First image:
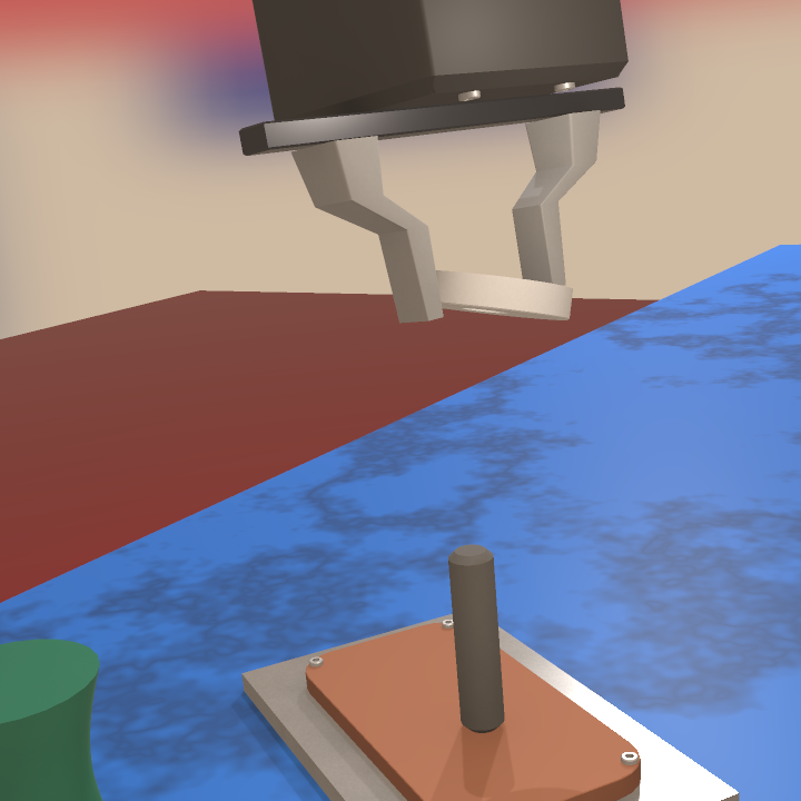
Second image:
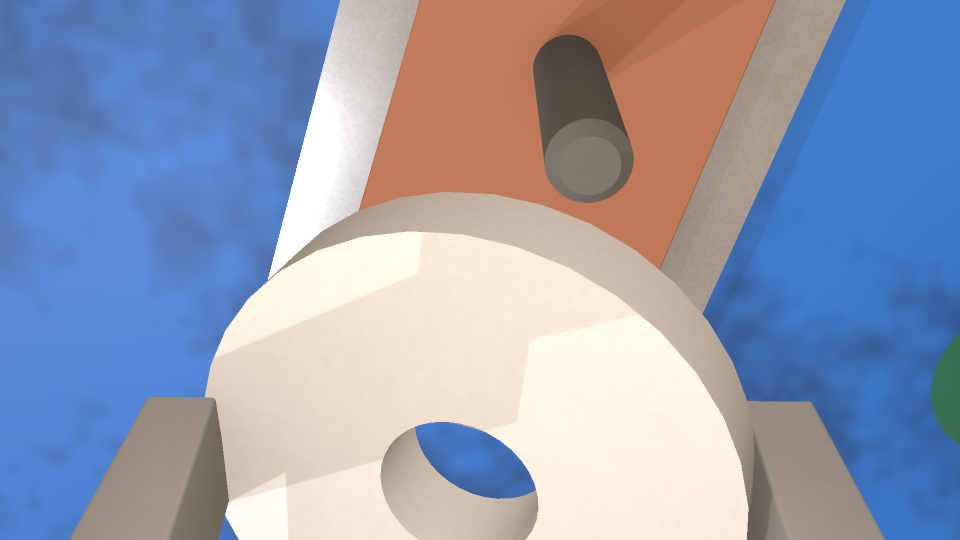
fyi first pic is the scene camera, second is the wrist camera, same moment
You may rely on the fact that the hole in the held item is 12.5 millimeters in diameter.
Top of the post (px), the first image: [470, 550]
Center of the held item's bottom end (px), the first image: [485, 310]
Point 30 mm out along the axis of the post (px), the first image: [462, 440]
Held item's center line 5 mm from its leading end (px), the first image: [488, 291]
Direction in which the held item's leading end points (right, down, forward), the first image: [-0.11, 0.99, 0.05]
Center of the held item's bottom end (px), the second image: [486, 435]
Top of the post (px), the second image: [590, 166]
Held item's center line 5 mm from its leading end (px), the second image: [468, 470]
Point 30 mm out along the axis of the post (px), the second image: [612, 262]
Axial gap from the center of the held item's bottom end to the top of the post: 61 mm
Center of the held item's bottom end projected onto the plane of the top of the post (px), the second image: [489, 175]
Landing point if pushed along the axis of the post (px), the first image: [500, 534]

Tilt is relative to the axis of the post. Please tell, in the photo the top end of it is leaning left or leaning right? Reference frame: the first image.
right

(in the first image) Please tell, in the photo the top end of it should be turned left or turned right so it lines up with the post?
left
